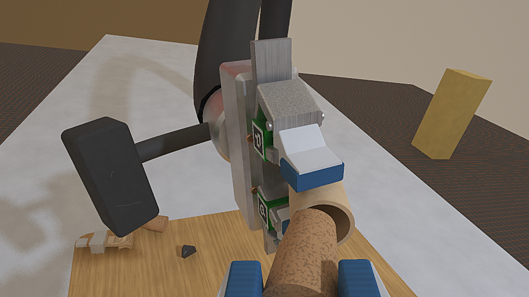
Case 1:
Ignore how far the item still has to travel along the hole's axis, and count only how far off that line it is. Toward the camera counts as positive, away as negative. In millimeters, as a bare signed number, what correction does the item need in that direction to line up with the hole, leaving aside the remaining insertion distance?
-3.2
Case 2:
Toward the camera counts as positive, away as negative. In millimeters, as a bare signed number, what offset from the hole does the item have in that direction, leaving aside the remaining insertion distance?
3.2
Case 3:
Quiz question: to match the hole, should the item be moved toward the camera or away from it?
Away from it
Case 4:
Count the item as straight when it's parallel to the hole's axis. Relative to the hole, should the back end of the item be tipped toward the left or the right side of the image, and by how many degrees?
Toward the right side, 13 degrees
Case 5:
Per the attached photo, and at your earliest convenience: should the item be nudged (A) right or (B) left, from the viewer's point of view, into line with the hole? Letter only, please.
A
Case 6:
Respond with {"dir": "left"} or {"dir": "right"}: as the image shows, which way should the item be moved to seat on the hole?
{"dir": "right"}
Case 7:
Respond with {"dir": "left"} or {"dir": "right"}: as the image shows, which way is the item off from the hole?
{"dir": "left"}
